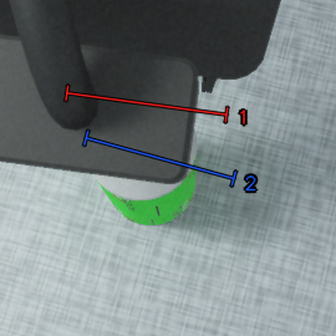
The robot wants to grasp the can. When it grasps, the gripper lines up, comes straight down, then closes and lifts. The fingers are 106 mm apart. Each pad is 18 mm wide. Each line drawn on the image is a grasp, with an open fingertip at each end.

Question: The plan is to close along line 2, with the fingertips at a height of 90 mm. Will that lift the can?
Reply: Yes.
